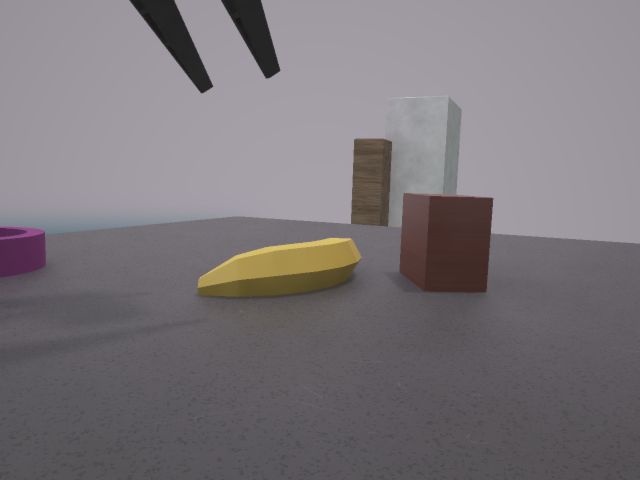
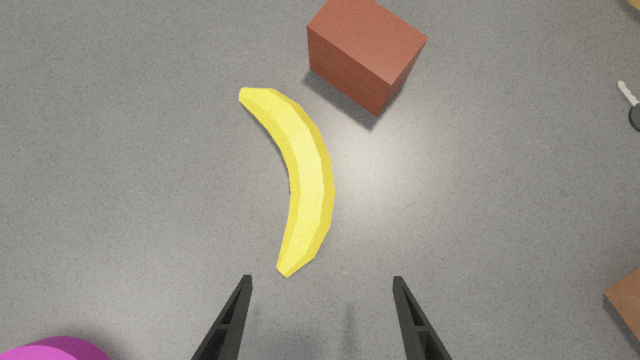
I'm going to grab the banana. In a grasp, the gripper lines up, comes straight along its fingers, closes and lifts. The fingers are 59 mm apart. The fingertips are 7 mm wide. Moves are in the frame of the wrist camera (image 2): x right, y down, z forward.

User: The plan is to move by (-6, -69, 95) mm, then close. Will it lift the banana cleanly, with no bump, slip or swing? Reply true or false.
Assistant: false

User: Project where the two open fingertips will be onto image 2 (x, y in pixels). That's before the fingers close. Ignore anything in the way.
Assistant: (269, 140) and (356, 140)

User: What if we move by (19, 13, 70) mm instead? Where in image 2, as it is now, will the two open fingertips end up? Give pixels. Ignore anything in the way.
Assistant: (304, 271) and (401, 272)

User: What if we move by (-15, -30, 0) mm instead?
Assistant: (216, 210) and (356, 211)

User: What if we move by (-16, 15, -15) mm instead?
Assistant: (201, 333) and (357, 334)

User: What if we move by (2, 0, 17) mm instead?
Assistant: (262, 271) and (389, 272)
